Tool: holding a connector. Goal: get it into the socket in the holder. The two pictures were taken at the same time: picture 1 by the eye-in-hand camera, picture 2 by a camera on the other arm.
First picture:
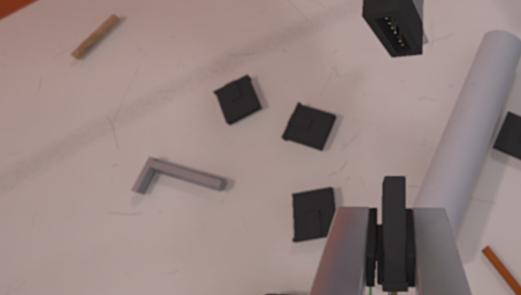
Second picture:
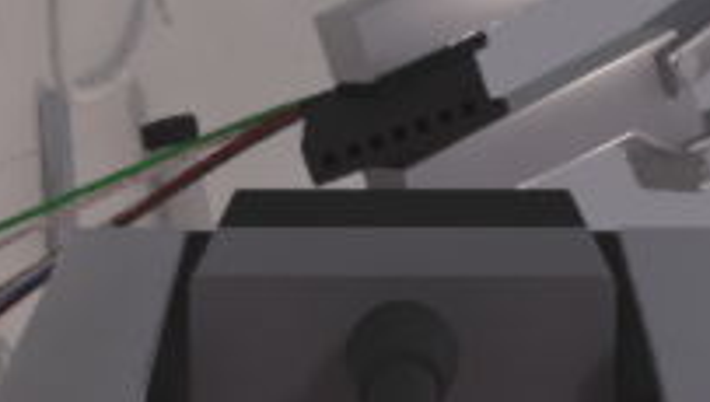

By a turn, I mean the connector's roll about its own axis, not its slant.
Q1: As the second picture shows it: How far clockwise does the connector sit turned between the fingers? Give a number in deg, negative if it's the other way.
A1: -3
